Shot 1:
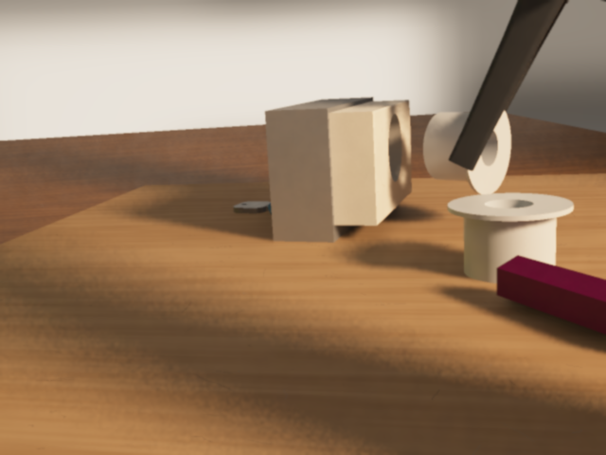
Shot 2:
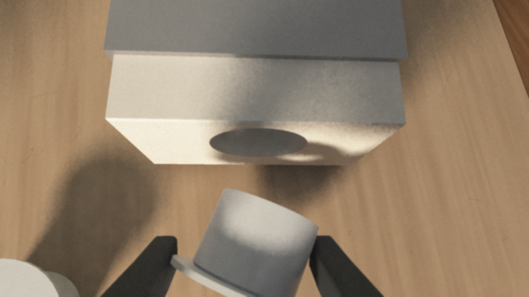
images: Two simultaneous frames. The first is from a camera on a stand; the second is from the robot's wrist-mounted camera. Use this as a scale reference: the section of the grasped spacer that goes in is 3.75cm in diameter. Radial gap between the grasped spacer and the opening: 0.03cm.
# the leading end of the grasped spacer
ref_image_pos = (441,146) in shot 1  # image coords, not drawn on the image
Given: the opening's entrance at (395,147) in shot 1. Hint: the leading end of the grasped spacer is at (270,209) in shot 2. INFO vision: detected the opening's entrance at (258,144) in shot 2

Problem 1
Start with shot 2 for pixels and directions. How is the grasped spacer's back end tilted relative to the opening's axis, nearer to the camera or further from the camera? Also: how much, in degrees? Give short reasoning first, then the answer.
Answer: If it were straight, the grasped spacer would be seen about 84° from end-on
It's seen about 83° from end-on
Its back end leans 84 - 83 = 1° nearer to the camera, so its leading end points further from the camera
Final answer: nearer, 1°

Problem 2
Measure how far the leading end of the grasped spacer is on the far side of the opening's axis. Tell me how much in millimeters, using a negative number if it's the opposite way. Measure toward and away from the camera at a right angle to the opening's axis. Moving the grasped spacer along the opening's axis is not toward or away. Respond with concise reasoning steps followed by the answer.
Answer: Shot 2: leading end at (270,209), opening at (258,144)
Shot 1: leading end at (441,146), opening at (395,147)
Let g be the gap along the axis, d the offset away from shot 2's camera, and s the offset to the right in shot 2
s ≈ 4.4 mm
In shot 2 it looks 23.9 mm out along the axis: 0.96 g + 0.29 d - 0.01 s = 23.9
In shot 1 it looks -0.4 mm across the axis (down is positive): 0.98 d - 0.17 s = -0.4
Solving: g = 24.8 mm, d = 0.4 mm
Final answer: +0.4

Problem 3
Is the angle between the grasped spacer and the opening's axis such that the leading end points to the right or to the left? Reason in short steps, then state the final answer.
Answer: Leading end at (270,209)
20 mm back along its center line: (249,262)
If it were straight, that would be at (271,266)
The difference has a component of 21.5 px to the left
At about 2.84 px/mm, that's 21.5 / 2.84 = 7.6 mm
Its back end leans asin(7.6 / 20) = 22° that way, so its leading end points to the right
Final answer: right

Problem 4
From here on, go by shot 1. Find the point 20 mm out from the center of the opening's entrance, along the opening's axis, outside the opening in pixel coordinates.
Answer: (430,147)

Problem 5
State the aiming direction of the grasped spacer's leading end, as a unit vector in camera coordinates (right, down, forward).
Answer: [-0.75, -0.10, 0.65]

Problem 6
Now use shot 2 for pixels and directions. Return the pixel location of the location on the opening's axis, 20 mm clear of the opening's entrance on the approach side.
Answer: (258,195)

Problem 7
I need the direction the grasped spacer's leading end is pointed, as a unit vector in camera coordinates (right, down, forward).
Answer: [0.38, -0.88, 0.28]

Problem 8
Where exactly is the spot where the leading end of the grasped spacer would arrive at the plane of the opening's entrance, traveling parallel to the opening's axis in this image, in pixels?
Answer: (269,144)

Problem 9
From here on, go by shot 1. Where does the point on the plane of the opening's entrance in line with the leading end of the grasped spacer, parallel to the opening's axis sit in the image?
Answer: (396,147)

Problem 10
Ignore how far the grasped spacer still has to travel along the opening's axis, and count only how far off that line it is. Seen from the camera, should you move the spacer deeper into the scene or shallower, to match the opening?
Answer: Shallower

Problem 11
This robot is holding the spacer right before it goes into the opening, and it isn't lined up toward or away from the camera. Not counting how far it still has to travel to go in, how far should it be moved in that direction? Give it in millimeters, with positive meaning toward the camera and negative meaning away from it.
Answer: +4.4 mm
